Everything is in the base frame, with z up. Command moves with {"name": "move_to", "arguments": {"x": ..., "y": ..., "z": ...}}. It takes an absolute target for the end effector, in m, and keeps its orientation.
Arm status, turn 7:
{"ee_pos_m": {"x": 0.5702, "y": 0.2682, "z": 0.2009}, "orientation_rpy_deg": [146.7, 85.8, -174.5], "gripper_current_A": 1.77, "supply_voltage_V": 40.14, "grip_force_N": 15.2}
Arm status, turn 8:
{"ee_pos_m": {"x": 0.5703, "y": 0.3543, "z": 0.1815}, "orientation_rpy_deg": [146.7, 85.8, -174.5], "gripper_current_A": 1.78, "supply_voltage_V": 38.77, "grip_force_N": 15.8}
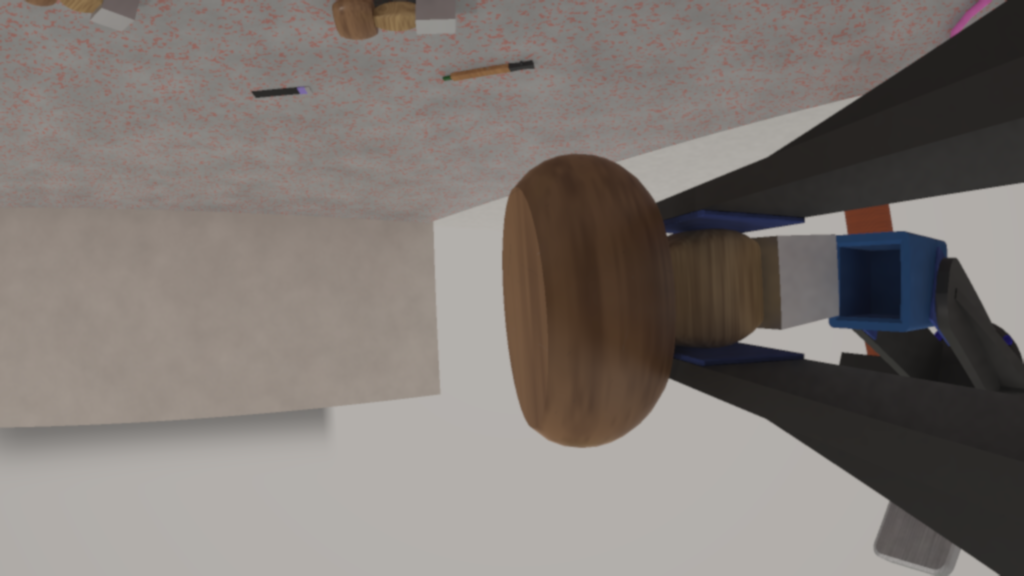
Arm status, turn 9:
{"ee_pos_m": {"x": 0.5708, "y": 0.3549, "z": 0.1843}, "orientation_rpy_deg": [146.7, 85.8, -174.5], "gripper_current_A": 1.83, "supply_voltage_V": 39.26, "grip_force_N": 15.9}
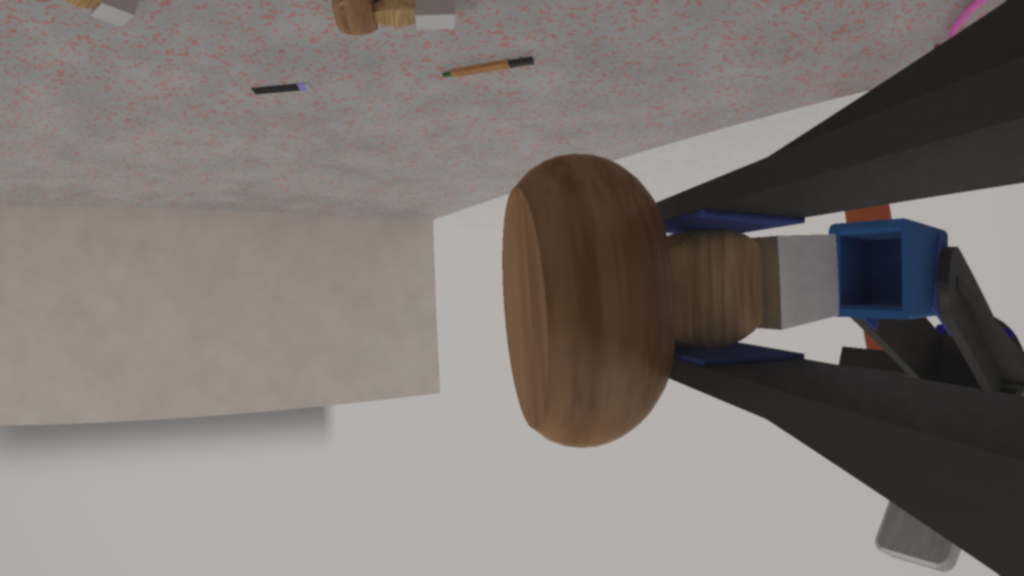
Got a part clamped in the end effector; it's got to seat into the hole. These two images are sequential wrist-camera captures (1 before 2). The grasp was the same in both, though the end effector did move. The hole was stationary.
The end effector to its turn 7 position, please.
{"name": "move_to", "arguments": {"x": 0.5702, "y": 0.2682, "z": 0.2009}}
